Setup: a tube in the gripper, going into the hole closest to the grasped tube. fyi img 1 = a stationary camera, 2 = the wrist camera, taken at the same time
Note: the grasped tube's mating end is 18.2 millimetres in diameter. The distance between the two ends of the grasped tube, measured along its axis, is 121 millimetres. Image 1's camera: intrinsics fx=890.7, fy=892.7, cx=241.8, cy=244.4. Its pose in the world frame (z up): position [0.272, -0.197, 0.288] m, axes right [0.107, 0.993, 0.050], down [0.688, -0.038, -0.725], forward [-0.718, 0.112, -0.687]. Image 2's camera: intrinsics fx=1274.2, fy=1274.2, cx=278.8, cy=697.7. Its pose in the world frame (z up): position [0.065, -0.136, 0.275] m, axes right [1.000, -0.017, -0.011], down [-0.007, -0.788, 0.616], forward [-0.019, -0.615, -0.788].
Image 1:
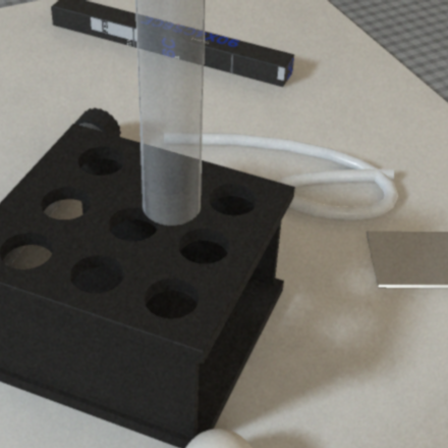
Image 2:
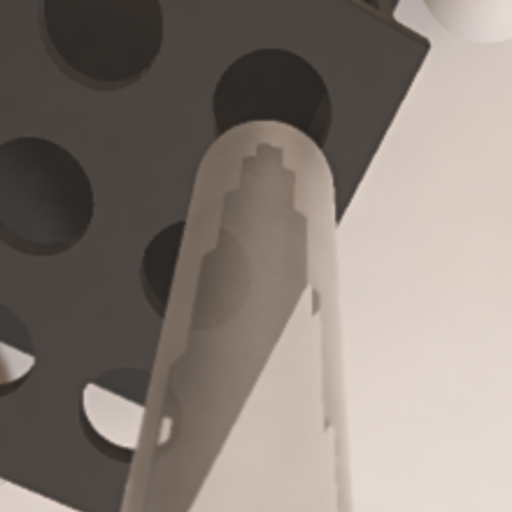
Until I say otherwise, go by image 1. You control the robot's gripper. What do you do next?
It's lined up and straight, so slide it straight in.
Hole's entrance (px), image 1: (171, 298)
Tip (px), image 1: (171, 208)
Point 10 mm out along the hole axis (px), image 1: (171, 278)
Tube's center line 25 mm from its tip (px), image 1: (171, 144)
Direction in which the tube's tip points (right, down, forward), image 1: [-0.05, 0.73, 0.68]
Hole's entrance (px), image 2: (271, 114)
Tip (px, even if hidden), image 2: (264, 191)
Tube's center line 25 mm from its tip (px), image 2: (259, 256)
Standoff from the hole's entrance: 41.2 mm
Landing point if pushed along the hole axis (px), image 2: (269, 112)
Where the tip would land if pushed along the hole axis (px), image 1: (172, 297)
